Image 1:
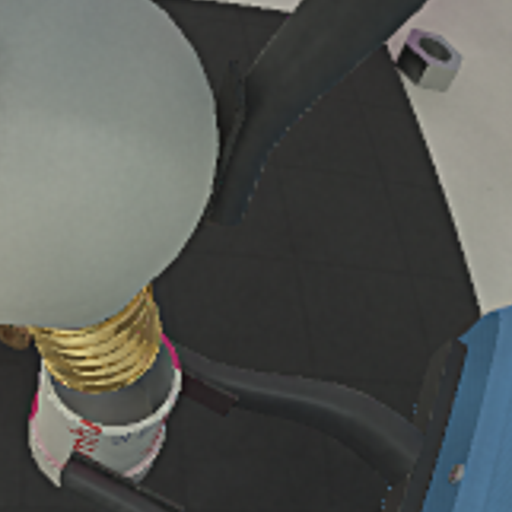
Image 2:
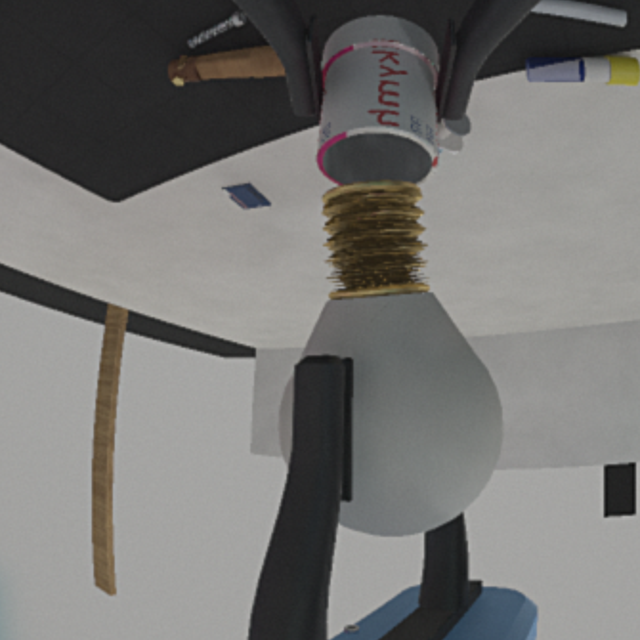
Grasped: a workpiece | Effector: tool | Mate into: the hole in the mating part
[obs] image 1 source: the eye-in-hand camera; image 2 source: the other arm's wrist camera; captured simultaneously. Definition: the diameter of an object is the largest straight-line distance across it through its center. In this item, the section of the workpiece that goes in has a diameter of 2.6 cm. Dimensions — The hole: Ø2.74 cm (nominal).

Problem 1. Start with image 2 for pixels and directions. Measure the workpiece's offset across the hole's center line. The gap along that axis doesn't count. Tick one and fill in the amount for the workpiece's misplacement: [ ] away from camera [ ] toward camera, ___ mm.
Away from camera, 3.7 mm

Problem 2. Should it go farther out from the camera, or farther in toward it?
Farther in toward the camera, 3.7 mm.

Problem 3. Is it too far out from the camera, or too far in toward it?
Too far out from the camera, 3.7 mm.

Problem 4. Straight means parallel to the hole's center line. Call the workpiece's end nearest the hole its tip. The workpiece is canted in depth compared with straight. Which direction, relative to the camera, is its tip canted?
Toward the camera

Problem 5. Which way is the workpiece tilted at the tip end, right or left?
Left

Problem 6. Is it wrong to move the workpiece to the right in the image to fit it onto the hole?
No

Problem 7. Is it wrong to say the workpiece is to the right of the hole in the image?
Yes
